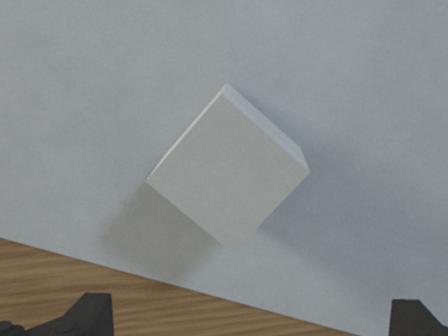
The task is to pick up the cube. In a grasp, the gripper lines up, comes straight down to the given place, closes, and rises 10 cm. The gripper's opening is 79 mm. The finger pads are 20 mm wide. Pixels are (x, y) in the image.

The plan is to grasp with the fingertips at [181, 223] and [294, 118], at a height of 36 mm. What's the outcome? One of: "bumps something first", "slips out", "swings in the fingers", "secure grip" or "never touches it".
secure grip
